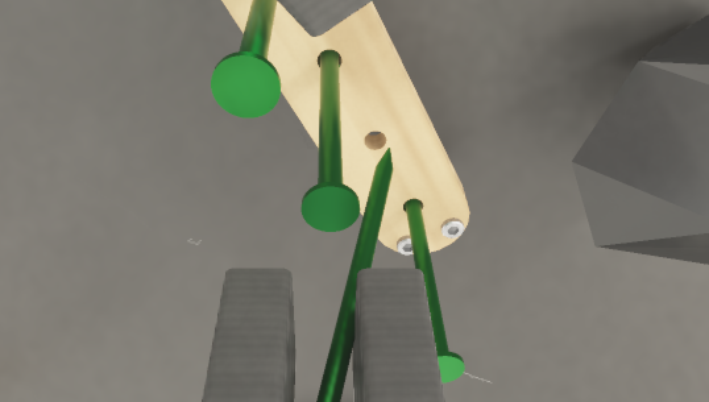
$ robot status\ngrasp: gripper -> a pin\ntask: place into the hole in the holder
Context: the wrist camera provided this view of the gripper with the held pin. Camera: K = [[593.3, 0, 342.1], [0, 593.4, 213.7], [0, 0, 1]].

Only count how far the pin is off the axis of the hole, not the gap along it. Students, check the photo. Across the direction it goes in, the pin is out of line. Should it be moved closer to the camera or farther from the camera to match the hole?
Farther
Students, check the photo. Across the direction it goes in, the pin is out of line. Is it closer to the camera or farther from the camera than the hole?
Closer
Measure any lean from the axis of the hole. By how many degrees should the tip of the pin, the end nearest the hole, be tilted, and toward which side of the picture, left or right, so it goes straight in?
16° to the left
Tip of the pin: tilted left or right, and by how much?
Right by 16°
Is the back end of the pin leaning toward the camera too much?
No
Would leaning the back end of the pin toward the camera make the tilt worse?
No
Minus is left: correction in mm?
-3 mm
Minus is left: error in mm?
3 mm
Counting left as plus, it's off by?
-3 mm
